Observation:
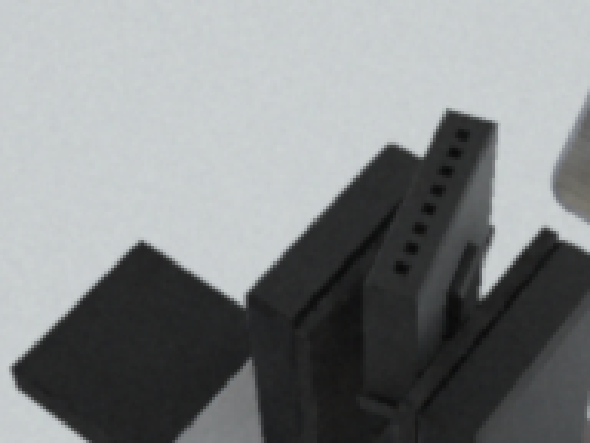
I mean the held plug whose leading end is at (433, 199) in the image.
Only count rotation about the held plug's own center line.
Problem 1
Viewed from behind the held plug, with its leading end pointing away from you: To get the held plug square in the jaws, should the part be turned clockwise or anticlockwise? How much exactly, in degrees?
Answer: 15° anticlockwise

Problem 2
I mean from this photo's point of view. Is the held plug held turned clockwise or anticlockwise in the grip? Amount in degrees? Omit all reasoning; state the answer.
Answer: 15° anticlockwise

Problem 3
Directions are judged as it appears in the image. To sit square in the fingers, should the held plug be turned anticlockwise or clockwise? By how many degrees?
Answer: 15° clockwise

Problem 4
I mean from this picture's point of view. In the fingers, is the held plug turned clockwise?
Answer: no
